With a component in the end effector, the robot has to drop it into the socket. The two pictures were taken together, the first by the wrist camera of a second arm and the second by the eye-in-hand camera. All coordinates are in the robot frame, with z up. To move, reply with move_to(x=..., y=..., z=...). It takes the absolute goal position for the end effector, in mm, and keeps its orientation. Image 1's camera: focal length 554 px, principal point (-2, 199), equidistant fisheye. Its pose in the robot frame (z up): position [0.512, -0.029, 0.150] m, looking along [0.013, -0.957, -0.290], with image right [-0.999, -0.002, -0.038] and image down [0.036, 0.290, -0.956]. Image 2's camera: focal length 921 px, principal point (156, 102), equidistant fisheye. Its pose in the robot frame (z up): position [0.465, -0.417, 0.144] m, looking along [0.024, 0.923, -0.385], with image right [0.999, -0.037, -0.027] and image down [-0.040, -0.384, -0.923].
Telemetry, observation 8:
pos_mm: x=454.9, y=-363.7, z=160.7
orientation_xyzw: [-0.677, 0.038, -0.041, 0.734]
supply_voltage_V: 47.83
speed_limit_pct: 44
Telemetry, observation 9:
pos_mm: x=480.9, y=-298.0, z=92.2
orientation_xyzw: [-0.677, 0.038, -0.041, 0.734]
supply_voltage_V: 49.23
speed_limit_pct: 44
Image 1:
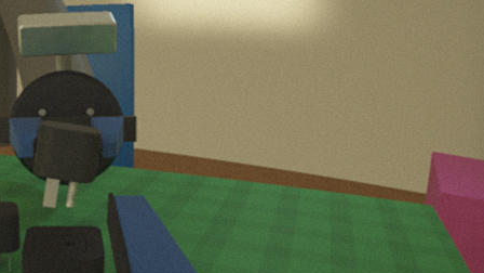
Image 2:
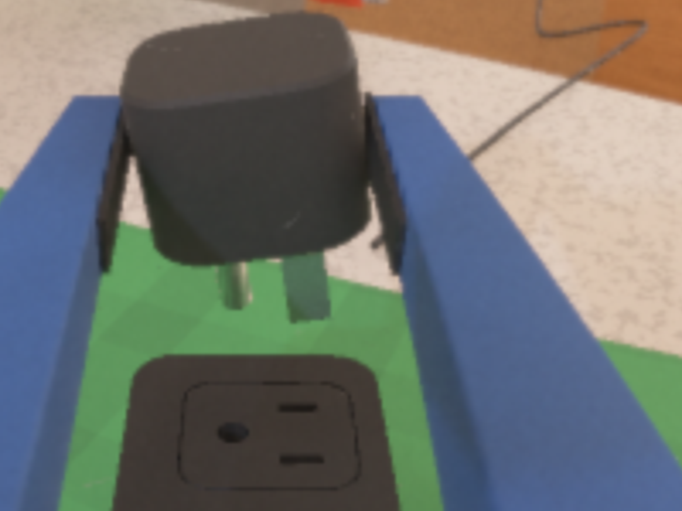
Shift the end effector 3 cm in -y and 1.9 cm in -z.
move_to(x=480.9, y=-328.0, z=73.2)

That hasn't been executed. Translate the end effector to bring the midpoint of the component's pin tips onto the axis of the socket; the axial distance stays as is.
move_to(x=480.1, y=-303.4, z=92.2)

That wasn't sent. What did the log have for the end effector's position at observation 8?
x=454.9, y=-363.7, z=160.7
